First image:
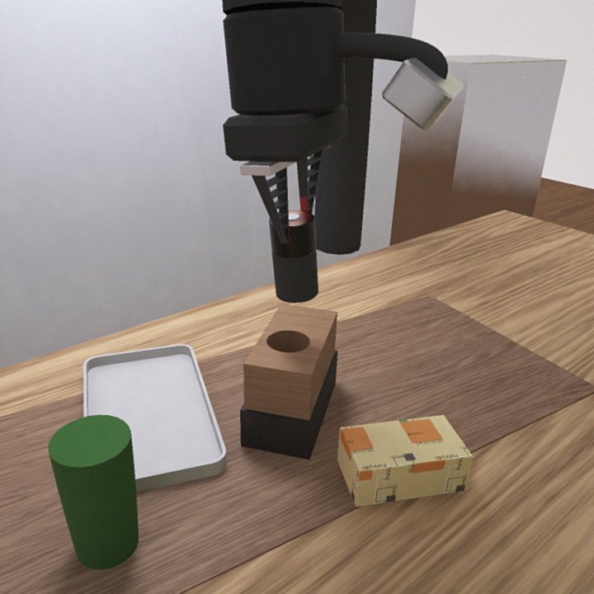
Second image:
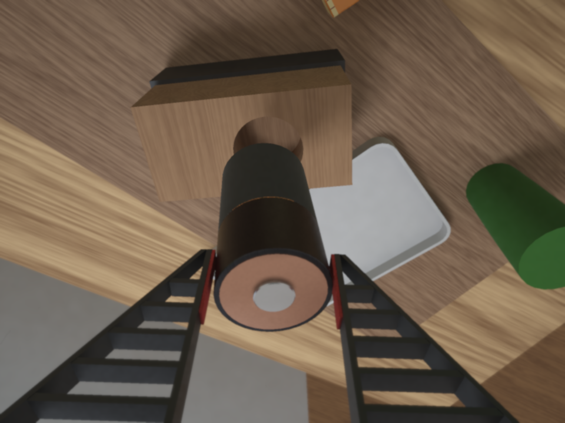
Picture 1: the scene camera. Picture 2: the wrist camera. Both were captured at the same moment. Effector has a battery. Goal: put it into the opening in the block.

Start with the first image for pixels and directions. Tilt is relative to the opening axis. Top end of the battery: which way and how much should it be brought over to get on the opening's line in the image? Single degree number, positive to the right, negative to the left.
5°
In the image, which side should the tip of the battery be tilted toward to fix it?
Left
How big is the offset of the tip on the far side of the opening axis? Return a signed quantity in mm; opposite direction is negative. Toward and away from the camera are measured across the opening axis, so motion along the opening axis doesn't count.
-2.0
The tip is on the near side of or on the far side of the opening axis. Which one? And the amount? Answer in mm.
2.0 mm to the near side
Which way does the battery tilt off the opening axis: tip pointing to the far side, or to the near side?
far side
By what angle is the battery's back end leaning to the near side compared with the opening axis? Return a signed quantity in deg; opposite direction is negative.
3
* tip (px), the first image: [297, 292]
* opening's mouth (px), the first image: [288, 341]
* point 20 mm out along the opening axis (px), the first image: [288, 319]
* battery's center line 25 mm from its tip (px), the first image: [295, 263]
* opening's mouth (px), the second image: [268, 150]
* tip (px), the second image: [263, 180]
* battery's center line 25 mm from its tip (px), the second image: [267, 217]
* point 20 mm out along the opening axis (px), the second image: [266, 167]
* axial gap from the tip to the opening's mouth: 44.6 mm
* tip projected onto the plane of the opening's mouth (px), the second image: [267, 139]
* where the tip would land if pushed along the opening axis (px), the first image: [295, 342]
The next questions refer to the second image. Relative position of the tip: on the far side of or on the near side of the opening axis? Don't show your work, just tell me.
near side
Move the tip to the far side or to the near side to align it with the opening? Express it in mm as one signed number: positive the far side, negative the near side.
6.1
